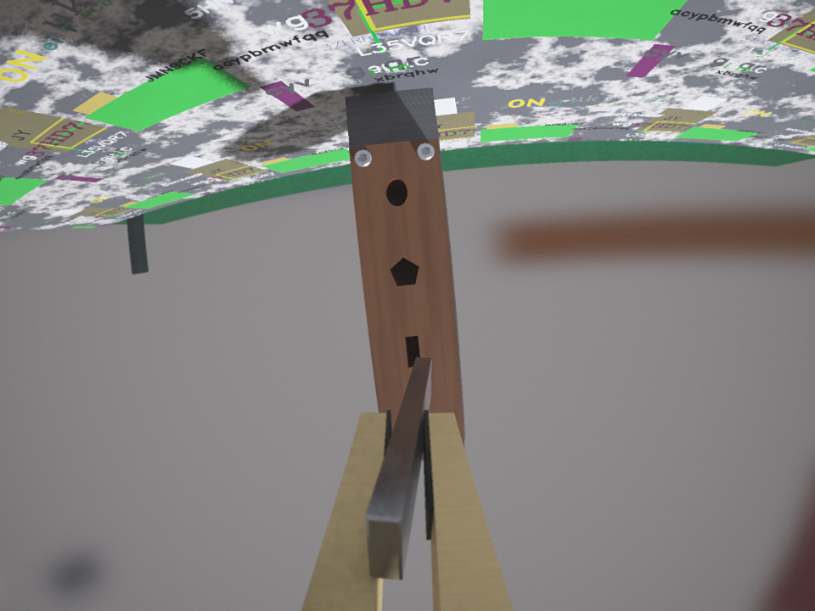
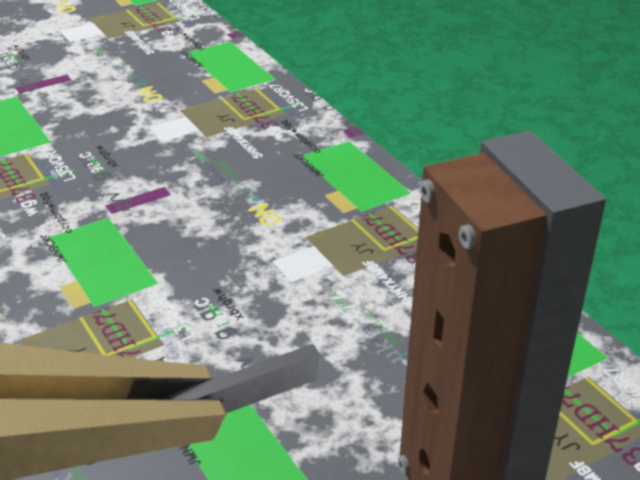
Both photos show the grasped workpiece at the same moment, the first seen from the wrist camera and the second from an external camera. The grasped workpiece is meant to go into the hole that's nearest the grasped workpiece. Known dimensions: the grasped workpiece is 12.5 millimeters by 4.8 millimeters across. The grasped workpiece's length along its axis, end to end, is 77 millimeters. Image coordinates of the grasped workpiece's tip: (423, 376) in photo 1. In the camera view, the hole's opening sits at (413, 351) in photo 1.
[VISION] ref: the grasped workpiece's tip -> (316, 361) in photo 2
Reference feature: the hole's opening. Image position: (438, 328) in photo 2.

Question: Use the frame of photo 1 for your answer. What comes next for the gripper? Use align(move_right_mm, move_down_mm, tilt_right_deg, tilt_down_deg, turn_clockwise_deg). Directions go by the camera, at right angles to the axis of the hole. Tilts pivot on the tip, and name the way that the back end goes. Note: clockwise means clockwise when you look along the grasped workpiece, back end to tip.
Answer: align(-3.2, 3.1, 5, 0, -6)
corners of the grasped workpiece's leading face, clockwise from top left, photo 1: (417, 358), (430, 358), (429, 393), (417, 393)
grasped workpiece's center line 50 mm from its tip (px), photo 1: (406, 457)
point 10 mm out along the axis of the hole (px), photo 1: (413, 358)
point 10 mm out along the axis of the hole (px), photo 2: (410, 336)
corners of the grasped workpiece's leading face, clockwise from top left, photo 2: (314, 345), (320, 353), (318, 377), (312, 369)
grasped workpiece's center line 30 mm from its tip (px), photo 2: (229, 393)
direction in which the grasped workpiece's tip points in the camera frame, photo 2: [0.88, -0.28, 0.38]
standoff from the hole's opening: 41.6 mm
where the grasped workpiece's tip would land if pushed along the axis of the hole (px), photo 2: (432, 328)
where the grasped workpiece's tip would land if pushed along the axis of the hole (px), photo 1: (420, 344)

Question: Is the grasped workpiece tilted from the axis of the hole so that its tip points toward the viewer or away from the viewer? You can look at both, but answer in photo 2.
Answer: away

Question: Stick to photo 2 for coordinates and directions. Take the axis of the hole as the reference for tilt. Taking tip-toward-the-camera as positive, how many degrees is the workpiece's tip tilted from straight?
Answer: -4 degrees
